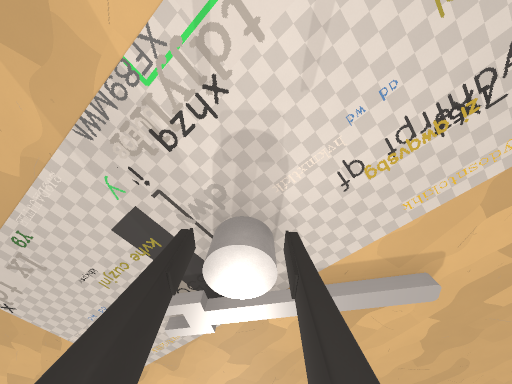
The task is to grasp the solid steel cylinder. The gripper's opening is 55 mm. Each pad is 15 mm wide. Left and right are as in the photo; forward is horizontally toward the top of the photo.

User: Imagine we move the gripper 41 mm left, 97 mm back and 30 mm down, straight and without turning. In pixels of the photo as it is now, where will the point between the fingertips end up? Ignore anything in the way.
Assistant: [203, 298]

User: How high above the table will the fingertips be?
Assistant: 15 mm

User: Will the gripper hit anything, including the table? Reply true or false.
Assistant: true

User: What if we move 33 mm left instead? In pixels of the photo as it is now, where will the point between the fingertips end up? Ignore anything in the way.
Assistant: [185, 238]

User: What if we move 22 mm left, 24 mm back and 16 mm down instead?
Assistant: [212, 251]

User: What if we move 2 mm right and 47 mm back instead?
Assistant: [245, 291]
